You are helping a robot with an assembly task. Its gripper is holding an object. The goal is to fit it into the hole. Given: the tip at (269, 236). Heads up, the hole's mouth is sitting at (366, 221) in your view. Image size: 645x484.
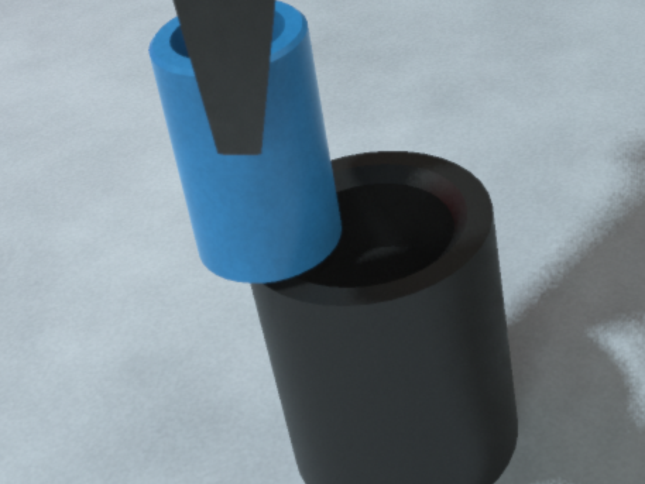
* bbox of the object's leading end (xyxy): [198, 193, 341, 283]
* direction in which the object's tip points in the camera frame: [0.11, 0.85, 0.52]
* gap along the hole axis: 2 mm
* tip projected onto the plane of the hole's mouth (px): (272, 246)

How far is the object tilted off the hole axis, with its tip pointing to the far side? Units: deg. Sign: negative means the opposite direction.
1

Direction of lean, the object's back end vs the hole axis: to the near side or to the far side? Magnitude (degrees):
near side, 1°

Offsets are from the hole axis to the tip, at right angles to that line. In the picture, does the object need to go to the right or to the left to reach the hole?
It needs to go to the right.

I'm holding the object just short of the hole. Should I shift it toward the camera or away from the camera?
I should shift it away from the camera.
